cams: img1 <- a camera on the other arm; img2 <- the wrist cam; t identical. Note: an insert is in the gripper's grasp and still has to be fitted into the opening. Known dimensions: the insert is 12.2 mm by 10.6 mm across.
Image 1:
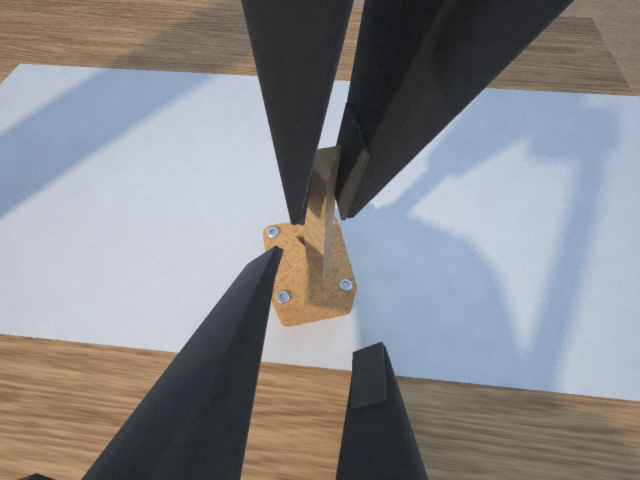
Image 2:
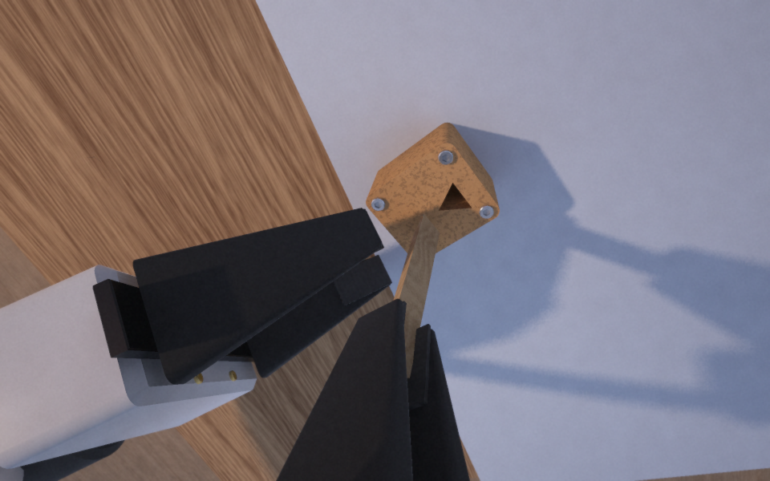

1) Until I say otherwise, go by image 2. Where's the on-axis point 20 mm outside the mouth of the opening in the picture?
(454, 221)

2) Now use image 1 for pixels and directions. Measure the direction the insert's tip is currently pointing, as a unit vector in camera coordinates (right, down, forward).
[0.00, 0.39, 0.92]

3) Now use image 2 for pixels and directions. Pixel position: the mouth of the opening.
(454, 200)

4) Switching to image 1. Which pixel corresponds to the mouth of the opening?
(310, 240)

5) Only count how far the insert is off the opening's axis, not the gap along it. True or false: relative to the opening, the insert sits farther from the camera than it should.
False

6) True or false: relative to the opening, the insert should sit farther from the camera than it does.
True

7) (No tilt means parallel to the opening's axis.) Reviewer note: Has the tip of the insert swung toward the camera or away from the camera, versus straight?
The tip has swung 5.9° away from the camera.

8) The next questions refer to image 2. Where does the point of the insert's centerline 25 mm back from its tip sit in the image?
(417, 257)

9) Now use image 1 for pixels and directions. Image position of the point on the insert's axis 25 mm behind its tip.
(320, 246)

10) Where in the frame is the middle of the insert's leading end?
(319, 265)

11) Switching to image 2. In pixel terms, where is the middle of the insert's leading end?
(425, 226)

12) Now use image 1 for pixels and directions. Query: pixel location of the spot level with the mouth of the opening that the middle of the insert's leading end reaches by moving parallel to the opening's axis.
(319, 268)

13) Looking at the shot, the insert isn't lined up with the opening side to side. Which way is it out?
Right

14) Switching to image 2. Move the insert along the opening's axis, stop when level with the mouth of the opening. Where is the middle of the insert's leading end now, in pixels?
(426, 223)

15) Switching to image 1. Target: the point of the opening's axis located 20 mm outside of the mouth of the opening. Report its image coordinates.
(308, 220)

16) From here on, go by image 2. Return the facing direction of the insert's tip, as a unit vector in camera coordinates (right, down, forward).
[0.20, -0.53, 0.82]
